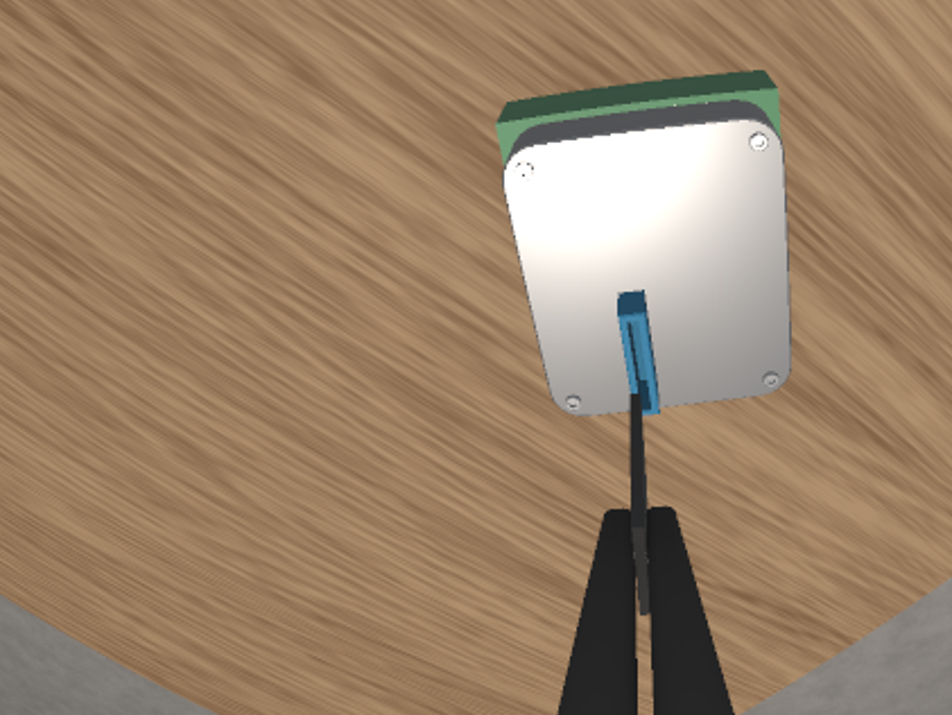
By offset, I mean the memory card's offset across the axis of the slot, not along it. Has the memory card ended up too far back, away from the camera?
No
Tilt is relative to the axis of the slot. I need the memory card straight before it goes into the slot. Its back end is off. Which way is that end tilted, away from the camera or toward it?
Away from the camera.
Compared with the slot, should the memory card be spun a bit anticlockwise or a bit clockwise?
anticlockwise
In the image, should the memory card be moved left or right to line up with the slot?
Right
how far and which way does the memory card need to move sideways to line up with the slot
0.8 mm right
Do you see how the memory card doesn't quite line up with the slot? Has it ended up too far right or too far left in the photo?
It's ended up too far left.
